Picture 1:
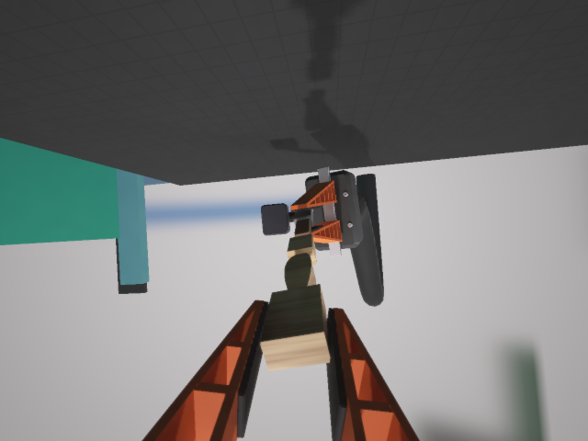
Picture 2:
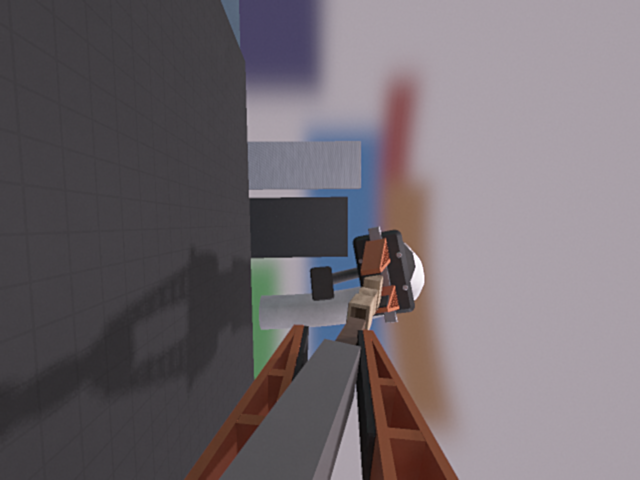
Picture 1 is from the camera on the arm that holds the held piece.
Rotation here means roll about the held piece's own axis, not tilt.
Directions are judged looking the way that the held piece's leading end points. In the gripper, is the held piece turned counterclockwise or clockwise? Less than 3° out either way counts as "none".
Counterclockwise
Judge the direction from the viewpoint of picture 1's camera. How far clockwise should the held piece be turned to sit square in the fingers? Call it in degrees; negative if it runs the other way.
18
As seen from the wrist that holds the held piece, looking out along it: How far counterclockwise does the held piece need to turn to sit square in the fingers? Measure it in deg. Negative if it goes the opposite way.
-18
